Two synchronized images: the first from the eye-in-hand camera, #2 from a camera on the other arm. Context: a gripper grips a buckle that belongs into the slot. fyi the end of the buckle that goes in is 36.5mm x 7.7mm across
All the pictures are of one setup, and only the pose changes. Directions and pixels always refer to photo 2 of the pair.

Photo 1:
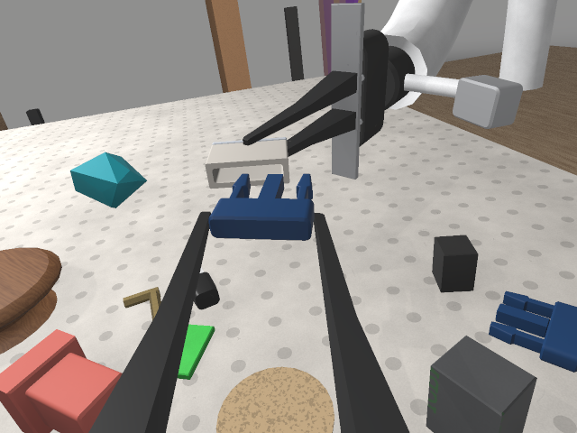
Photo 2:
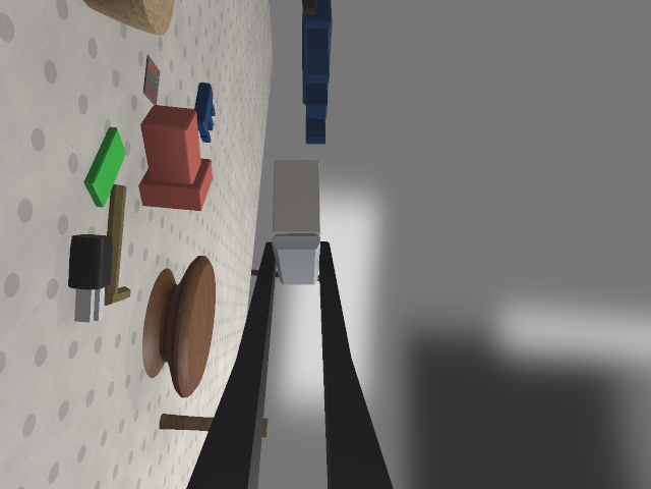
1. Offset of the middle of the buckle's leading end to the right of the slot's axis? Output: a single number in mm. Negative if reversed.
7.1
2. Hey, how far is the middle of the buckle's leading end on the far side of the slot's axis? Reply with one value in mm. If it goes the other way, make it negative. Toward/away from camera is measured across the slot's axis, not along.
-15.5
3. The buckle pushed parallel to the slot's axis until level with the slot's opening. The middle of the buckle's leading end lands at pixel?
(317, 169)
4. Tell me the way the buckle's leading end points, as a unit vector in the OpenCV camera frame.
[0.02, 0.86, -0.51]

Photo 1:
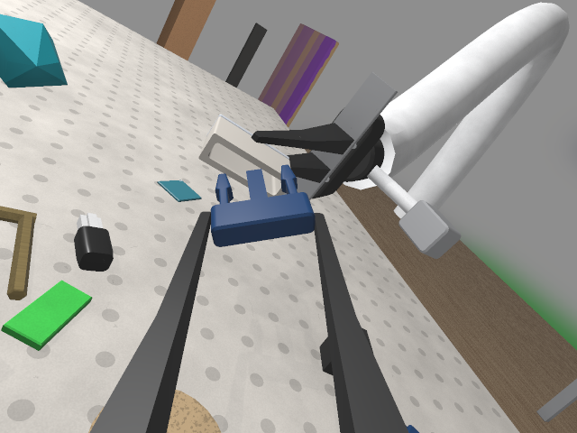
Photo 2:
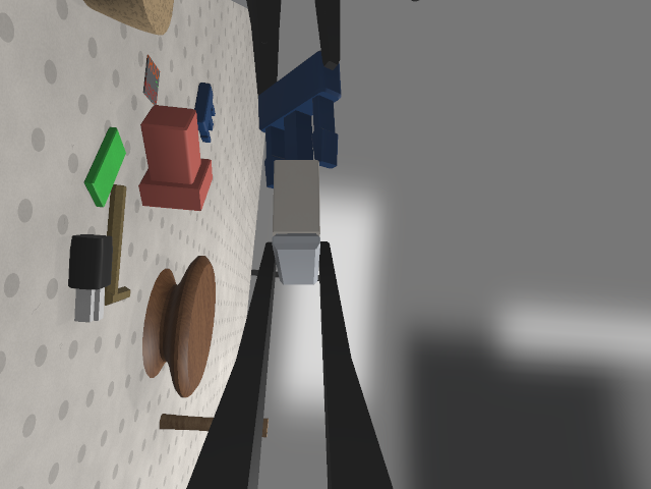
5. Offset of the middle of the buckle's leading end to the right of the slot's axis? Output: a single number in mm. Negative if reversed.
0.7
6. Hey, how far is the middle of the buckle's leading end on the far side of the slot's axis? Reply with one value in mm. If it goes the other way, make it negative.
-4.0
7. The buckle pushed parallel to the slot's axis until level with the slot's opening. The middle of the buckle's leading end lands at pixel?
(299, 185)
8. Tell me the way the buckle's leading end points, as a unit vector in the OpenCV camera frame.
[0.05, 0.98, -0.19]

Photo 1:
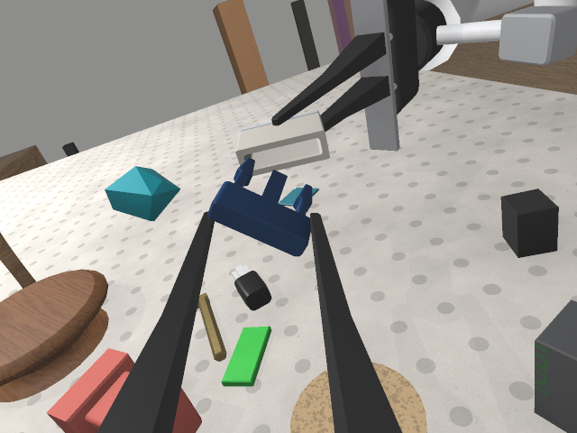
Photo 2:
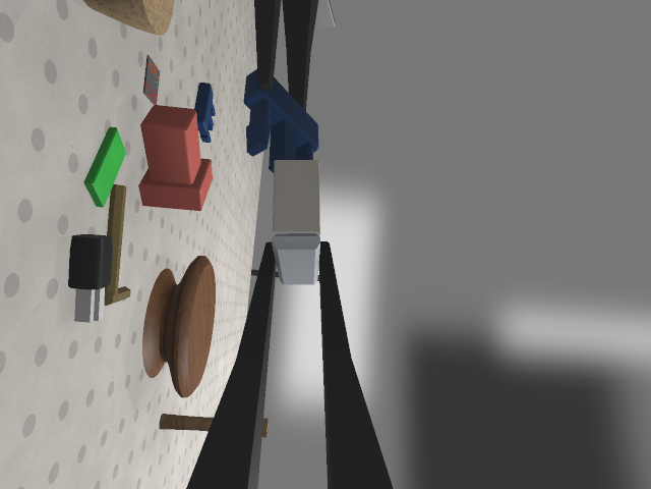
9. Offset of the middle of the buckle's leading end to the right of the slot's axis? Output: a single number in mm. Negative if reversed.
-6.1
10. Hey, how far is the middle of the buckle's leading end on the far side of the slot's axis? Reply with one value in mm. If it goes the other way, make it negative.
4.6
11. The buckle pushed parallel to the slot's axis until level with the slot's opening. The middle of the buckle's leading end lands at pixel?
(281, 195)
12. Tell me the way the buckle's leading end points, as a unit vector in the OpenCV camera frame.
[0.03, 0.84, -0.54]

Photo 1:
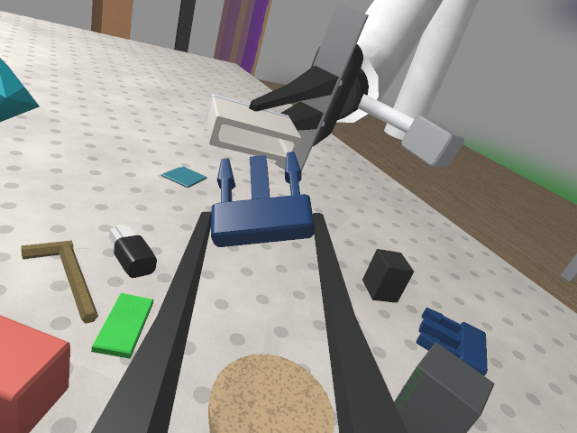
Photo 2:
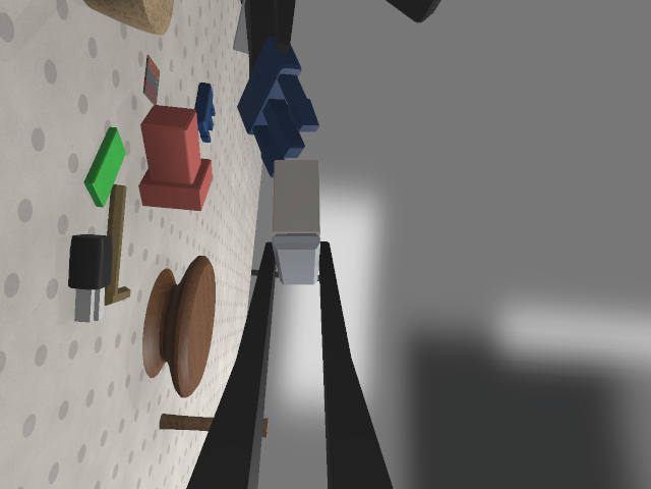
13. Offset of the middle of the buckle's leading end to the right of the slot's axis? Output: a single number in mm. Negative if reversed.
-1.7
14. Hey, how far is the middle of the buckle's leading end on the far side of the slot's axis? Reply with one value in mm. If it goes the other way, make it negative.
1.7
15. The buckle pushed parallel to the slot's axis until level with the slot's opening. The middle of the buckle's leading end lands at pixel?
(293, 192)
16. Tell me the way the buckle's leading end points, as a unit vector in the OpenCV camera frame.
[0.36, 0.88, -0.31]
